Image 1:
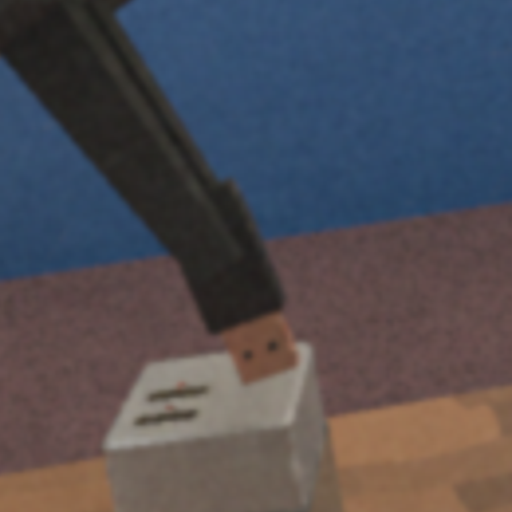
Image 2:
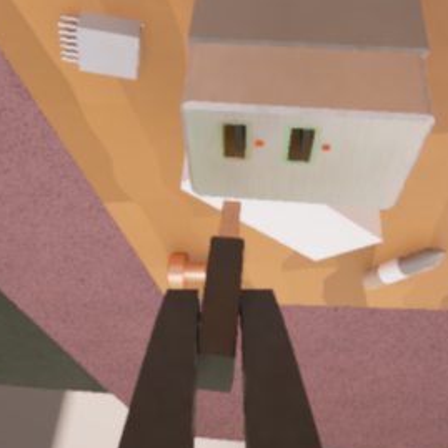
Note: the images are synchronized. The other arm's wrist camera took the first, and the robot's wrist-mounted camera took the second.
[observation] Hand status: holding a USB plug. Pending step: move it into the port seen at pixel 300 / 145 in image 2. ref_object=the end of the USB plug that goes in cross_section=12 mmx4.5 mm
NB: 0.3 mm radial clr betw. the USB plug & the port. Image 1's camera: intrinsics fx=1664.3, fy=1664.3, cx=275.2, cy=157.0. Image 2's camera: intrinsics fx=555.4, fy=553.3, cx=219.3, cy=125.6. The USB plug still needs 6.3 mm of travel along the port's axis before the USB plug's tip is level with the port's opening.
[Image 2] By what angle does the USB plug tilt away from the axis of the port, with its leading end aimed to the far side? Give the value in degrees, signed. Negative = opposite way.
13
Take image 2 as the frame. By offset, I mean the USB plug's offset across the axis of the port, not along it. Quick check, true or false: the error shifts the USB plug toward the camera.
False
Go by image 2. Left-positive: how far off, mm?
15 mm
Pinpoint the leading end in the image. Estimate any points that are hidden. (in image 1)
[272, 373]
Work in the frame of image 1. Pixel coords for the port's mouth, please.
[177, 393]
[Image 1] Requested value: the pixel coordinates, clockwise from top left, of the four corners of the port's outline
[150, 393], [209, 385], [205, 394], [145, 402]
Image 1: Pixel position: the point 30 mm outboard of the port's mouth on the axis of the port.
[151, 254]
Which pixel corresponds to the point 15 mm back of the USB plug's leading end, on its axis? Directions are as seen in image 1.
[243, 304]
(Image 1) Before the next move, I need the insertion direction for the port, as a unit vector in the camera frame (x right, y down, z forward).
[0.17, 0.97, 0.17]
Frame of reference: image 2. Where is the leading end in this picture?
[231, 216]
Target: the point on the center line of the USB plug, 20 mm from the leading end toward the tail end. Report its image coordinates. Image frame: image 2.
[223, 287]
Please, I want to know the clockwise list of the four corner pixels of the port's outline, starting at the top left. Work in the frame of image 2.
[291, 127], [316, 128], [309, 162], [286, 160]
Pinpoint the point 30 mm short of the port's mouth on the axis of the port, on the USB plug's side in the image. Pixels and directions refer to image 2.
[300, 280]
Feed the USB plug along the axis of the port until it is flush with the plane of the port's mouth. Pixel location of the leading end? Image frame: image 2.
[233, 193]
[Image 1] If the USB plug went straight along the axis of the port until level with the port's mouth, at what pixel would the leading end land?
[278, 403]
